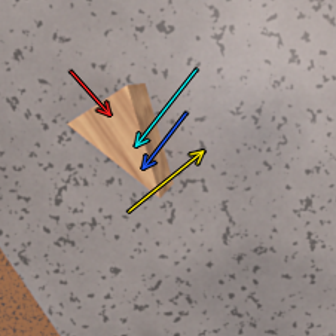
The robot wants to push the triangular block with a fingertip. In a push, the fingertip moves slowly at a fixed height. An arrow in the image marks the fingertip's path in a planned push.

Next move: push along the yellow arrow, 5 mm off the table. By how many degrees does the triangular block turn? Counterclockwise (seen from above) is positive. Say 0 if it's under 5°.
50

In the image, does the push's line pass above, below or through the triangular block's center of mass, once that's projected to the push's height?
Below it

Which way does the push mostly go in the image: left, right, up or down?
right
